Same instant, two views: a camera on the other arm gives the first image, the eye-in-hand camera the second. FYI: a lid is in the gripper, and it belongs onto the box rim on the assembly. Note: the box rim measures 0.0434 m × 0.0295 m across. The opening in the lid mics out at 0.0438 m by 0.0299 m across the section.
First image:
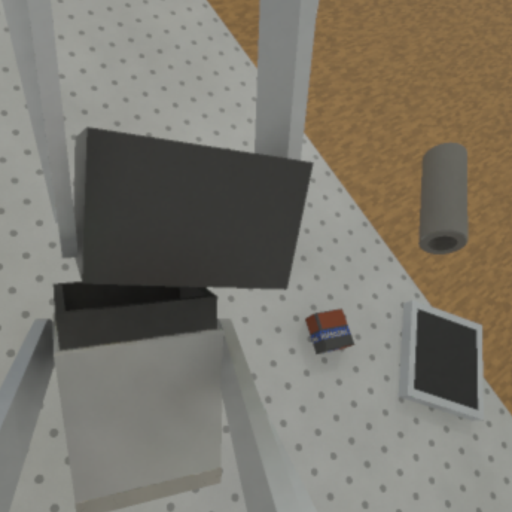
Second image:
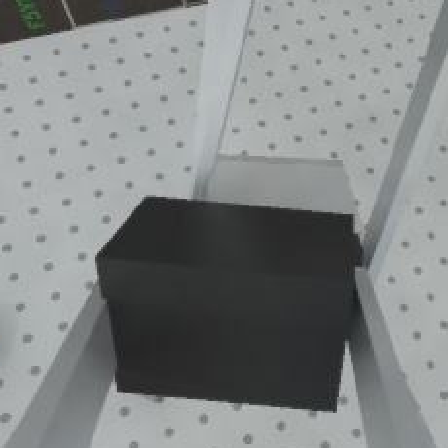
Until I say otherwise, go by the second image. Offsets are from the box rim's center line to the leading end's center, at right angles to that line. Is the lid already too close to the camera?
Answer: Yes
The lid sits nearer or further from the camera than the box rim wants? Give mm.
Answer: Nearer, 14.2 mm.
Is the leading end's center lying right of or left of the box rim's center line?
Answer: Left
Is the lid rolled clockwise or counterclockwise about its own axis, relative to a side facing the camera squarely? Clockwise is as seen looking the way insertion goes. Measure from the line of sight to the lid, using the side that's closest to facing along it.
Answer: Counterclockwise
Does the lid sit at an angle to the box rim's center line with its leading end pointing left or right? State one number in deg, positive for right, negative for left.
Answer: 8
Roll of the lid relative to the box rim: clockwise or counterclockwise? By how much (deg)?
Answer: 0°
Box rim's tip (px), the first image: (130, 289)
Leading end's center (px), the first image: (172, 269)
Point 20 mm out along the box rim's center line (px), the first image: (126, 220)
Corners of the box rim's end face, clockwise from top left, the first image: (53, 283), (185, 271), (217, 296), (54, 314)
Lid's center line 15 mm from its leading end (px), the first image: (178, 210)
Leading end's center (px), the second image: (249, 267)
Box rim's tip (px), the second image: (281, 294)
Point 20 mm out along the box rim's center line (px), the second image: (283, 339)
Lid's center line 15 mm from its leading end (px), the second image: (238, 301)
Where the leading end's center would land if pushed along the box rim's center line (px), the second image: (250, 250)
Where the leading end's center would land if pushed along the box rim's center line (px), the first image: (173, 300)
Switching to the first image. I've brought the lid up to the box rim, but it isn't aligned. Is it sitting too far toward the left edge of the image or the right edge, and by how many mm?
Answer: The right edge, 11.8 mm
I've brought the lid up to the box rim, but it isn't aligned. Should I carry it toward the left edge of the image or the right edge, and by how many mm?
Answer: The left edge, 11.8 mm
